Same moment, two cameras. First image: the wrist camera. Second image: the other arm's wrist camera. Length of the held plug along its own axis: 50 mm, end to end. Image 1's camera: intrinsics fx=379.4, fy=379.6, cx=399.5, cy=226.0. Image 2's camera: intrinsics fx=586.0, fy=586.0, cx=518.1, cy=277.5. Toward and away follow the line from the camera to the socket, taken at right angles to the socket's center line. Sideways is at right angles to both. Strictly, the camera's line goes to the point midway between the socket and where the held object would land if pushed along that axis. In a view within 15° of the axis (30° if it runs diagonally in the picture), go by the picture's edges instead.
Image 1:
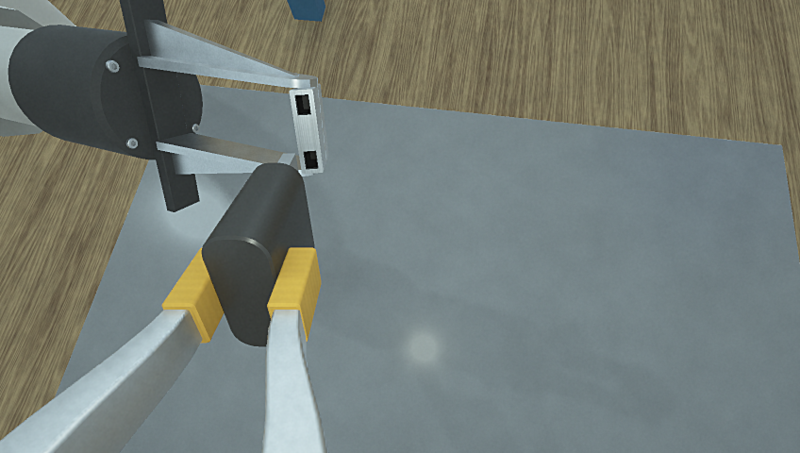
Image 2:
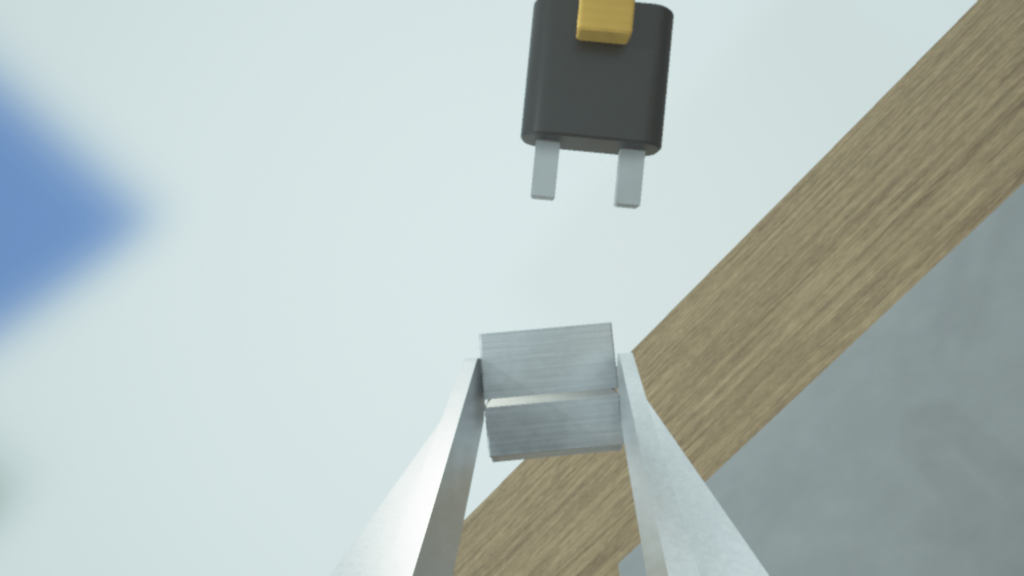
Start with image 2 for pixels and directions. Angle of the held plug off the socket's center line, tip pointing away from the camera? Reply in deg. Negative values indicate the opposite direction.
+4
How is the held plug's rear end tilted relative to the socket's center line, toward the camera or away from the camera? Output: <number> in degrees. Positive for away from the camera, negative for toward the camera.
-4
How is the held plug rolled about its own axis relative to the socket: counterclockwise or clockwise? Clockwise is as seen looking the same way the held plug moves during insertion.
clockwise
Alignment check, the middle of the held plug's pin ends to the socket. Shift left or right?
left
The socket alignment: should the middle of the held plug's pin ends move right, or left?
left
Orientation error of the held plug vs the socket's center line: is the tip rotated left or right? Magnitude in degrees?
left, 11°
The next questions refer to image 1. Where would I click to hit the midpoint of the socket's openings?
(307, 133)
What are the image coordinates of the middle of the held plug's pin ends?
(296, 190)
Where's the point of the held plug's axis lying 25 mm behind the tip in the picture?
(277, 234)
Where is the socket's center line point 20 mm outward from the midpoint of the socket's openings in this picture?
(299, 144)
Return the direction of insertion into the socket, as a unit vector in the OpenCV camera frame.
[-0.09, -0.42, 0.90]
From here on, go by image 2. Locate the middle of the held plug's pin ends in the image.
(584, 203)
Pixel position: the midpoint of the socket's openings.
(544, 328)
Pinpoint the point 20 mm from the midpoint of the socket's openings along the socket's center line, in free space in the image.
(537, 251)
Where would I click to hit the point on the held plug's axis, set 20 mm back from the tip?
(591, 127)
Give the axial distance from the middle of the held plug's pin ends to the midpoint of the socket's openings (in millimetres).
31 mm
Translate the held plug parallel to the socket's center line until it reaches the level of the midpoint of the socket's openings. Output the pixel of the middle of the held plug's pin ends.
(596, 323)
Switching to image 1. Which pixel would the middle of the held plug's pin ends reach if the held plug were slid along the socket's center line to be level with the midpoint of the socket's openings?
(308, 165)
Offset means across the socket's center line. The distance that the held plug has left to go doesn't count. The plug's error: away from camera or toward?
Away from the camera.
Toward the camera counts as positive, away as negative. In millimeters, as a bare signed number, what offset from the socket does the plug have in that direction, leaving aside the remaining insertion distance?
-12
